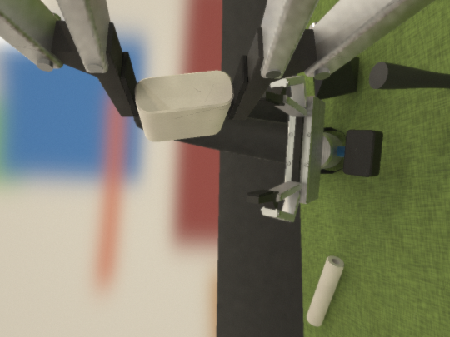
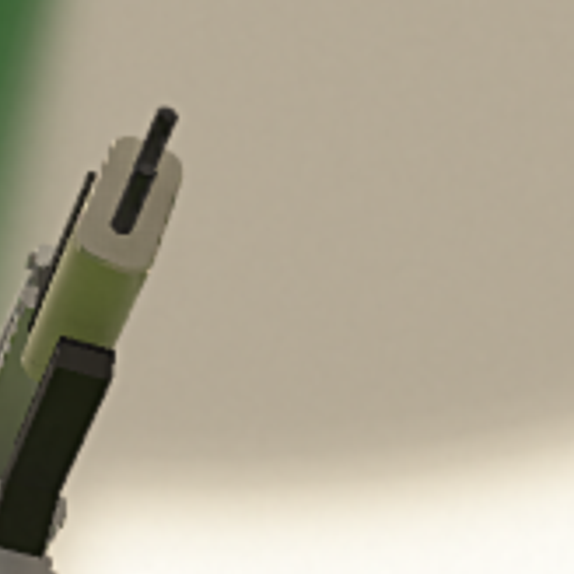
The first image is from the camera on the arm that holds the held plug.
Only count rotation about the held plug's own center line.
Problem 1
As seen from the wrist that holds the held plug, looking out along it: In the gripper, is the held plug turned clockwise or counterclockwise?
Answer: counterclockwise
